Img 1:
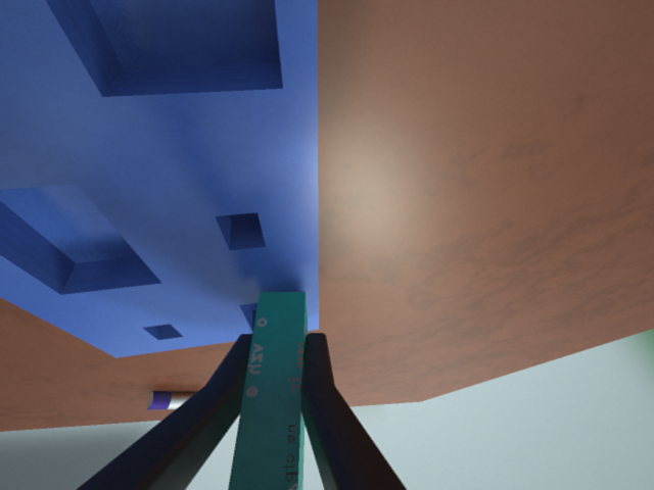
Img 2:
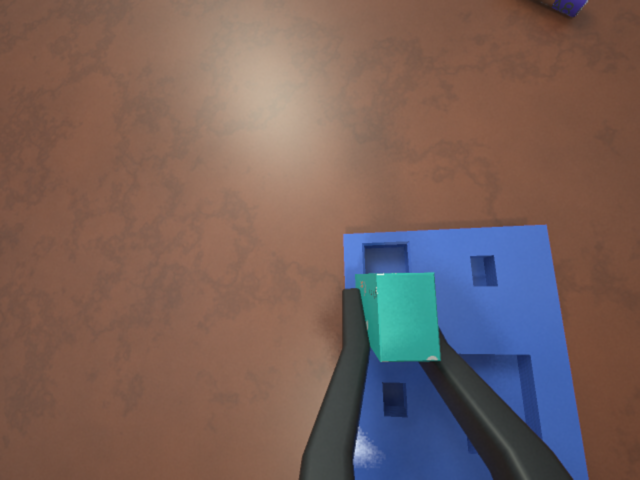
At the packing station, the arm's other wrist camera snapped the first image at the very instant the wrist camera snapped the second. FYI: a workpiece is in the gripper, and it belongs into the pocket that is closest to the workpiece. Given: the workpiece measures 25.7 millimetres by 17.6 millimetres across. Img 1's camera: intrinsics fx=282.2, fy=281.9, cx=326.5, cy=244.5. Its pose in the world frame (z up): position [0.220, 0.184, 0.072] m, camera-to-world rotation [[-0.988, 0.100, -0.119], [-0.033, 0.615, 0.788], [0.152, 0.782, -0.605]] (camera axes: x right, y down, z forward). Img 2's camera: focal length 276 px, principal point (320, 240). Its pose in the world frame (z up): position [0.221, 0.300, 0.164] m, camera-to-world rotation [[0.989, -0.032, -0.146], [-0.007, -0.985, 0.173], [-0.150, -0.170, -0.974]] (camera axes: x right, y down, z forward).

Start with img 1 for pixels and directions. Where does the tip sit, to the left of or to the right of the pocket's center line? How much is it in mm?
6.7 mm right
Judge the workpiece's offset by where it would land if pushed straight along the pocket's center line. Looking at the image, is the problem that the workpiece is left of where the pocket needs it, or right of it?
It's right of it.
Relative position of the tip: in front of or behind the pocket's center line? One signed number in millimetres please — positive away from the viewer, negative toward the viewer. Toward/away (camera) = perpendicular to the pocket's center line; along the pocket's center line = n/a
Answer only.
-13.6
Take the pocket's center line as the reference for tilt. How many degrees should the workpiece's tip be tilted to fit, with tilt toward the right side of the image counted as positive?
-8.0°
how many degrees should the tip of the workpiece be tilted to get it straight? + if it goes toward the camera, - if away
+2.2°
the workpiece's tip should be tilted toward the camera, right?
yes
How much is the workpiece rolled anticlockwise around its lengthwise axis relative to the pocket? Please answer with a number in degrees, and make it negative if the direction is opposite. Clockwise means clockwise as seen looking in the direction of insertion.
0.0
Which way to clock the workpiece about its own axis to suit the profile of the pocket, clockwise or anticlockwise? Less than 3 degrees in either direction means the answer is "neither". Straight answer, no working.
neither
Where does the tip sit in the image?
(285, 307)
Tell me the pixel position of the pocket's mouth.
(270, 318)
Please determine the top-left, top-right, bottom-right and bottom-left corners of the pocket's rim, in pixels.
(238, 306), (292, 299), (297, 327), (252, 333)
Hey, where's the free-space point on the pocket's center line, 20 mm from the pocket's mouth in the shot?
(272, 363)
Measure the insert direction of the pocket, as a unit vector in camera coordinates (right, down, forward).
[-0.15, -0.78, 0.60]
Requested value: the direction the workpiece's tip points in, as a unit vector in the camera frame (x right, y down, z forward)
[-0.02, -0.76, 0.65]
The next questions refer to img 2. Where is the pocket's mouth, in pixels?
(387, 273)
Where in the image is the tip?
(373, 299)
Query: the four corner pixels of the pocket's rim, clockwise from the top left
(364, 245), (407, 243), (411, 303), (366, 303)
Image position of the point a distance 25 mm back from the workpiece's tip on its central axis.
(383, 304)
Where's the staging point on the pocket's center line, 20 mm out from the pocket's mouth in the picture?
(391, 271)
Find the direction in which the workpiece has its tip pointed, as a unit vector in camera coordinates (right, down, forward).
[0.01, 0.12, 0.99]
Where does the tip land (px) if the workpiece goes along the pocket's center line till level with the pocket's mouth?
(373, 299)
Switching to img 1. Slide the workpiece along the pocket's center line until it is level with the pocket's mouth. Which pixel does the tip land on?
(285, 303)
